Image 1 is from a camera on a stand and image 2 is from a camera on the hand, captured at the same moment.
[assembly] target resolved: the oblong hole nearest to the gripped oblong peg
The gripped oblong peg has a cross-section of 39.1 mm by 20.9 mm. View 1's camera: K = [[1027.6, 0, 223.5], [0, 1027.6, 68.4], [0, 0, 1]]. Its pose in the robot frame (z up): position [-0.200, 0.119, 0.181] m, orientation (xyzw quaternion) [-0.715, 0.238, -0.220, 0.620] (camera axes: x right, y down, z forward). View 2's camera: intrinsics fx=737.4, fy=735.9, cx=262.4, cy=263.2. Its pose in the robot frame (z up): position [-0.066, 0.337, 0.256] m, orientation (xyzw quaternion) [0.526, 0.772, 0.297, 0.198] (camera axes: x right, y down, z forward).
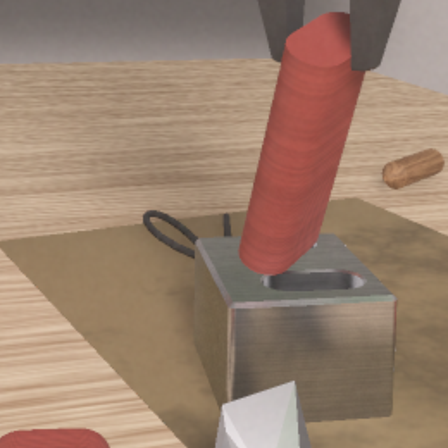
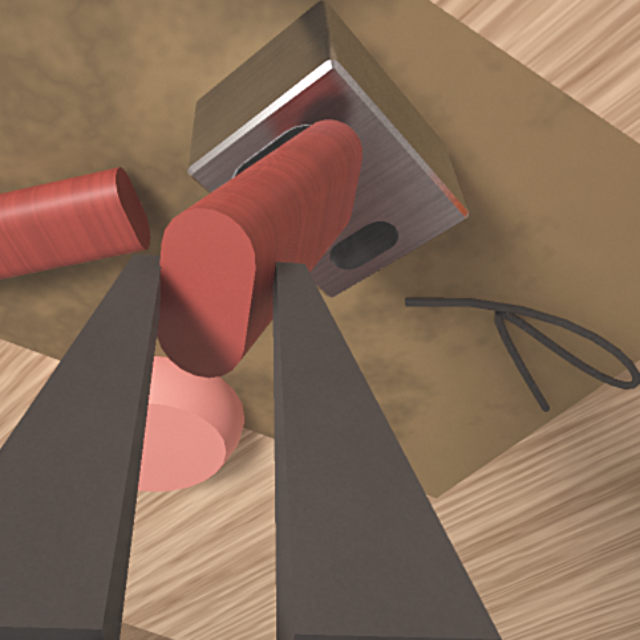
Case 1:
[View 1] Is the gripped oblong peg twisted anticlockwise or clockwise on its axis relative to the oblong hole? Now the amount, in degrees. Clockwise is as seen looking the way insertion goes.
Anticlockwise, 44.4°
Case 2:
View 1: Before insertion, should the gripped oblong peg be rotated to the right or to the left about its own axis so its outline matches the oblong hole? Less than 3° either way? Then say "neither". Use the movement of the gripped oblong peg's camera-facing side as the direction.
Left
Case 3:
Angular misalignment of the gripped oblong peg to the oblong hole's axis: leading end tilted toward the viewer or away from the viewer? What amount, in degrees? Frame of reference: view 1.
Away, 26.4°
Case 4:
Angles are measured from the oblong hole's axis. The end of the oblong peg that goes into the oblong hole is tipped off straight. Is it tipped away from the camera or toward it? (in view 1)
away
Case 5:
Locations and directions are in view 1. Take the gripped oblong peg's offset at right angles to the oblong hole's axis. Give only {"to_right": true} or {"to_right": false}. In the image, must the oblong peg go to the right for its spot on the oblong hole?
{"to_right": true}
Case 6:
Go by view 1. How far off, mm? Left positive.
14 mm
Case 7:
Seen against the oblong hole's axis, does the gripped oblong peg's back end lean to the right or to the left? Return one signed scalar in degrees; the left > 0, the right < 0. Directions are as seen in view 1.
-9.9
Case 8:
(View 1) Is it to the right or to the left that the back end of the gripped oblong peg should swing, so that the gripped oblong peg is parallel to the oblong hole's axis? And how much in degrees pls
Left, 9.9°
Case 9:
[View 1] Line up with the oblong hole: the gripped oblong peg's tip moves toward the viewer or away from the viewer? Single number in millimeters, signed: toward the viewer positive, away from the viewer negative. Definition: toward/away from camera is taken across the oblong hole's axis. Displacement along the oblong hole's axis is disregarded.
0
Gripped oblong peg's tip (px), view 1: (279, 242)
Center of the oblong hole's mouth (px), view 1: (313, 279)
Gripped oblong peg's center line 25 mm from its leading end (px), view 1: (291, 194)
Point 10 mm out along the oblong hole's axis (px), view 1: (314, 254)
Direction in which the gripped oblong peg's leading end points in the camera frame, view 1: [-0.15, 0.81, 0.56]
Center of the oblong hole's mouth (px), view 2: (285, 170)
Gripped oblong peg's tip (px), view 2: (325, 180)
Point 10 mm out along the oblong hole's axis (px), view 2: (286, 187)
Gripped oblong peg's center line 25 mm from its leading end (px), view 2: (302, 201)
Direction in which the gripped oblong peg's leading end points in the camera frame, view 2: [0.34, -0.35, 0.87]
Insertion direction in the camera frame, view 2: [-0.01, -0.67, 0.74]
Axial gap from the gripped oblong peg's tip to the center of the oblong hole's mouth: 14 mm
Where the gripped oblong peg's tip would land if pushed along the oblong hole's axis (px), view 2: (322, 155)
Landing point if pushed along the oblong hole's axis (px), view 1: (278, 278)
